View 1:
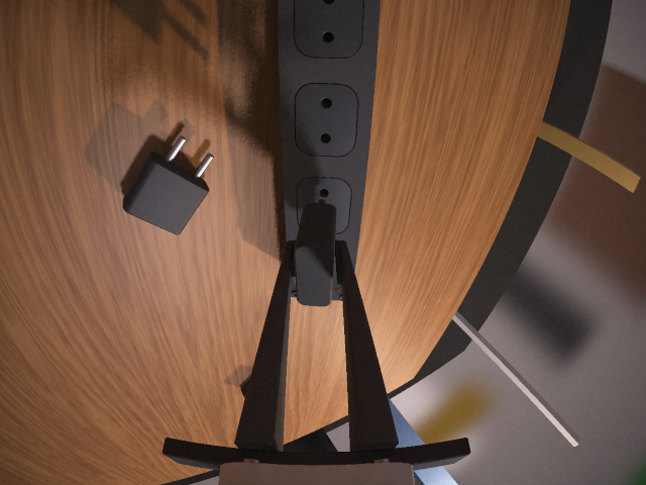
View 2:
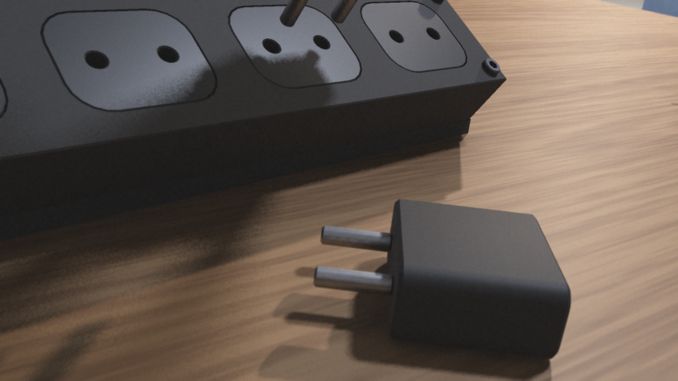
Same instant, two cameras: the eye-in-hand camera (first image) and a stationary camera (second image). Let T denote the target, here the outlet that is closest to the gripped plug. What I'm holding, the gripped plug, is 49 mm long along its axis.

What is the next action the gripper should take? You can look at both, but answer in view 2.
It's lined up and straight, so push it straight in.
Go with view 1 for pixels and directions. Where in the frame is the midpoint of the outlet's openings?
(323, 207)
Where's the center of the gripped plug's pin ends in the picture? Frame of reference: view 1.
(321, 216)
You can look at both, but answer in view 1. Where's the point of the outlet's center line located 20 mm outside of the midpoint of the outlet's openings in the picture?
(320, 227)
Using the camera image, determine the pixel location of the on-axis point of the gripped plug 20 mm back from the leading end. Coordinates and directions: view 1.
(319, 238)
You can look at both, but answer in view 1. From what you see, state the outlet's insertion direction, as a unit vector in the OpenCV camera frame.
[0.09, -0.62, 0.78]
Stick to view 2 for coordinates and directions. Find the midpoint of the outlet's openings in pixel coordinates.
(297, 44)
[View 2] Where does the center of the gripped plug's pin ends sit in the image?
(312, 20)
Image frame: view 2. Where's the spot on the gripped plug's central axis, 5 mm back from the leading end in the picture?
(319, 7)
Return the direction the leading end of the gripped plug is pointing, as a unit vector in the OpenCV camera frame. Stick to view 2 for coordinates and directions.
[-0.46, 0.56, 0.69]
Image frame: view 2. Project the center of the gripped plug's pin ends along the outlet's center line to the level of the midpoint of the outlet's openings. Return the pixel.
(297, 44)
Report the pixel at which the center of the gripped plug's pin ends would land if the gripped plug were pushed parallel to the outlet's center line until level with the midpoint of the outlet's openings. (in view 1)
(323, 207)
